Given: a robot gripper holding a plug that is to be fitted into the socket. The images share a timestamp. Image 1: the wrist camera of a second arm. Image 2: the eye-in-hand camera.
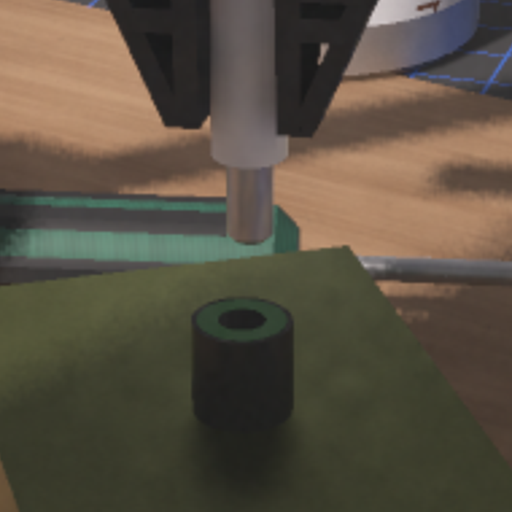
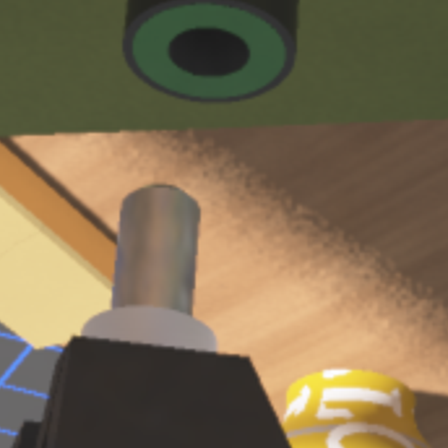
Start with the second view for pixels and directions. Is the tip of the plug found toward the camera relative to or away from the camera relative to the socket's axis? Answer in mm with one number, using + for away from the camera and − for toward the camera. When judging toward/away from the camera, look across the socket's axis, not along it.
1

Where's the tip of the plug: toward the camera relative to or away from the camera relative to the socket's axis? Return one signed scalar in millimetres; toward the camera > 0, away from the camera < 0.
-1
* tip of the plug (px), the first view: [250, 238]
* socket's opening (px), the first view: [241, 320]
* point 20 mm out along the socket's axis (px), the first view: [240, 168]
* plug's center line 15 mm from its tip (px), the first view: [249, 121]
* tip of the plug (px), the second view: [161, 198]
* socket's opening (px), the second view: [208, 52]
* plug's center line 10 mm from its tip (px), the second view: [150, 326]
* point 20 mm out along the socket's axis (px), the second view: [189, 296]
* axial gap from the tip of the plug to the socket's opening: 12 mm
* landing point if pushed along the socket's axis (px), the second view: [174, 57]
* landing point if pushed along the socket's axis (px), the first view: [250, 329]

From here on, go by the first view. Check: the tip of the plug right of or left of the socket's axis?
right
